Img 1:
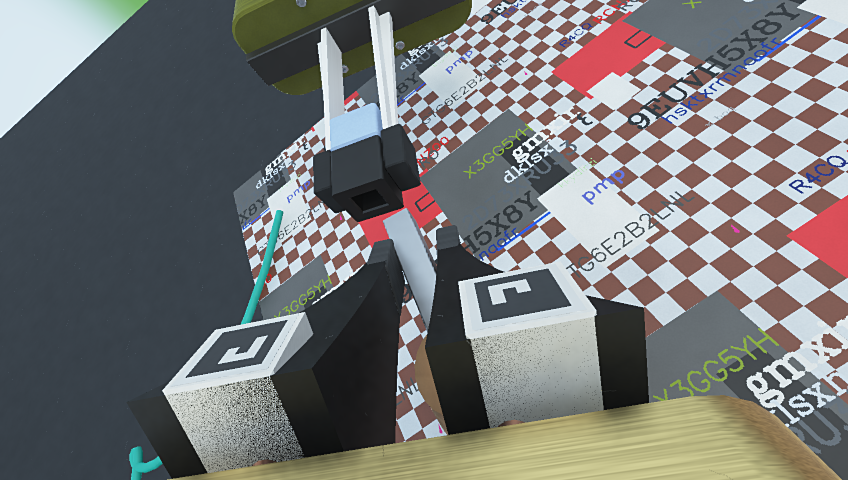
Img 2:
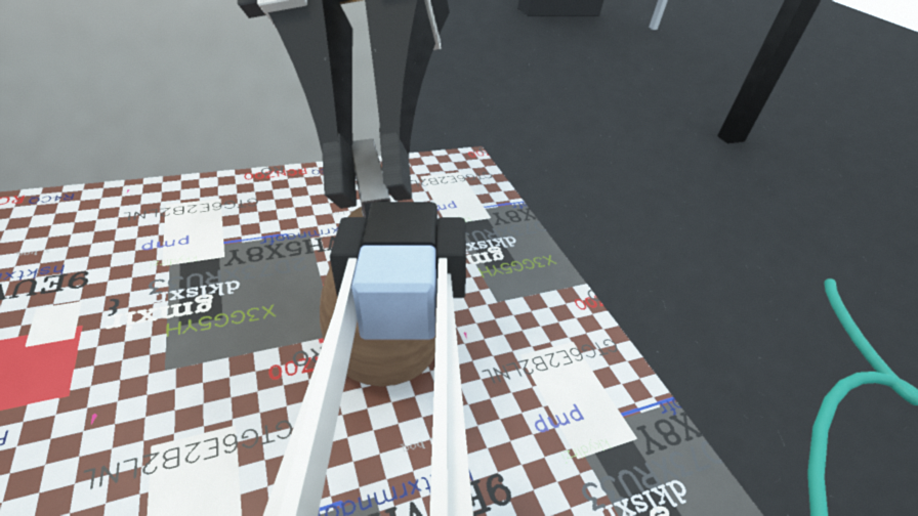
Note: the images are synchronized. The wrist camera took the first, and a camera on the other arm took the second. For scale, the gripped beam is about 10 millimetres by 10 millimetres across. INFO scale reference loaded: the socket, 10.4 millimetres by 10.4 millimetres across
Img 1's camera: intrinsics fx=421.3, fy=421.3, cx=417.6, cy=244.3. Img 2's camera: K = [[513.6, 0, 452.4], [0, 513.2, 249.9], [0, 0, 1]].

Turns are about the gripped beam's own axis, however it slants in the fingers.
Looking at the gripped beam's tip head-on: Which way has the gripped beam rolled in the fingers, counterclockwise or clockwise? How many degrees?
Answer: Clockwise, 9 degrees
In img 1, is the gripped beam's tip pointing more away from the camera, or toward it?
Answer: Away
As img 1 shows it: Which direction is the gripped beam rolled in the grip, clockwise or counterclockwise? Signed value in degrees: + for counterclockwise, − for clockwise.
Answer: 9
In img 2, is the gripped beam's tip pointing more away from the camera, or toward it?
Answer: Toward
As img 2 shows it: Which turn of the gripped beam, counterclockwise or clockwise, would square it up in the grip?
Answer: Counterclockwise
